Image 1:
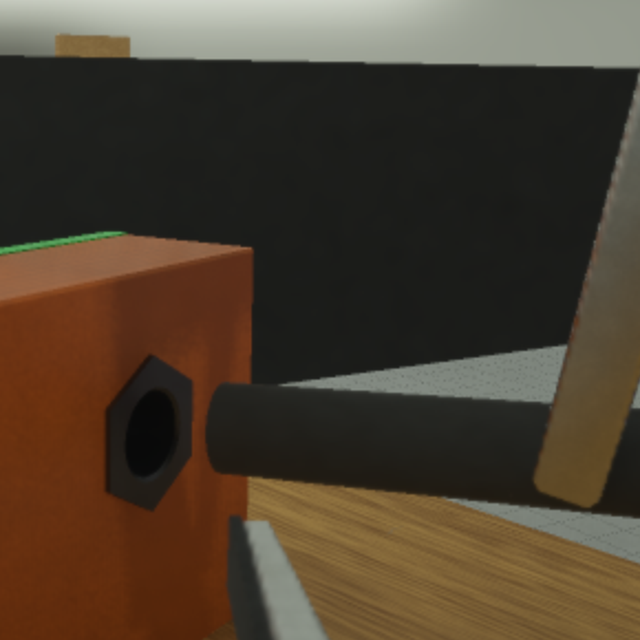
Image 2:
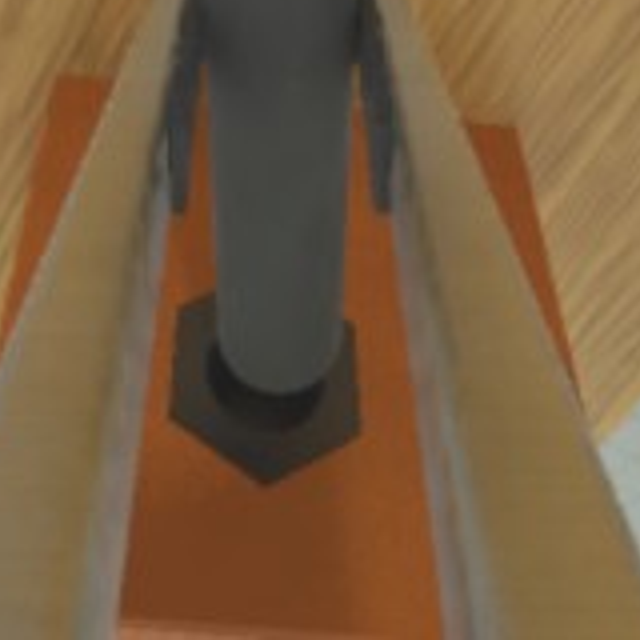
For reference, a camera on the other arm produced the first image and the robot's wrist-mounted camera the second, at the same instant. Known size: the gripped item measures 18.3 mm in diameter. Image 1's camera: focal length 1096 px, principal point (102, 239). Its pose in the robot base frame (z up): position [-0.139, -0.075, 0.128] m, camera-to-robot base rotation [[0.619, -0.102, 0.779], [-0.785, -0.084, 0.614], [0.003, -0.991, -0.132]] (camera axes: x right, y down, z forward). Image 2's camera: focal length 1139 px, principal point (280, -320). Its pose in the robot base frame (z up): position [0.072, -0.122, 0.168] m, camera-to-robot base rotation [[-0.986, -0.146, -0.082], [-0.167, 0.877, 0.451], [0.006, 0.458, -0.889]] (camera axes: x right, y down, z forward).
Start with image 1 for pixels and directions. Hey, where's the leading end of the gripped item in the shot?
(223, 427)

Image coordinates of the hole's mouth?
(153, 434)

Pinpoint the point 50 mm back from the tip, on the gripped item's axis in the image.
(481, 449)

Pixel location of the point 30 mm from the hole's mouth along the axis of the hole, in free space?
(279, 464)

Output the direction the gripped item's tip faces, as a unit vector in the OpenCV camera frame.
[-0.88, 0.00, 0.48]

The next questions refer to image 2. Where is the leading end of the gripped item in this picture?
(280, 328)

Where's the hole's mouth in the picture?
(266, 366)

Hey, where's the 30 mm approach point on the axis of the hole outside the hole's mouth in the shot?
(299, 242)

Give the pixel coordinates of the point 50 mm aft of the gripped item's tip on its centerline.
(280, 105)

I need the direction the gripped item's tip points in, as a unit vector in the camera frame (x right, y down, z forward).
[0.00, 0.85, 0.52]

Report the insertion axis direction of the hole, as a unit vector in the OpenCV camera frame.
[-0.17, 0.88, 0.45]

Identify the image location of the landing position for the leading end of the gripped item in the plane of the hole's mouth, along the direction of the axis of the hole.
(261, 395)

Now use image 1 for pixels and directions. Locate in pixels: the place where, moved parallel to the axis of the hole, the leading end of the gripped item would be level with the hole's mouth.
(155, 412)

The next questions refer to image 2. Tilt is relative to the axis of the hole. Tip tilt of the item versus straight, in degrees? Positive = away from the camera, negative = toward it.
+6°

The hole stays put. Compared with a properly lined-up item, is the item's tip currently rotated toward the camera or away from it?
The tip is rotated 6° away from the camera.

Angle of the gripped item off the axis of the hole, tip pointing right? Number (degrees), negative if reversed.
8

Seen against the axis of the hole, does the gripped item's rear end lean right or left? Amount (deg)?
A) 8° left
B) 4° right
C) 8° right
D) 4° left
A

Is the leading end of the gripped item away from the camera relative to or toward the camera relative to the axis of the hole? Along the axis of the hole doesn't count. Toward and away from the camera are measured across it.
toward

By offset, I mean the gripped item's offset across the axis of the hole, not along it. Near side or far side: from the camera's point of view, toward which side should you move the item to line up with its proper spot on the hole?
Far side

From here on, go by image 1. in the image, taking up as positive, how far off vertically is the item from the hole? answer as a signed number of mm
+4.5 mm

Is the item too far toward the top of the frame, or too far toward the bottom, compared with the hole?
Too far toward the top
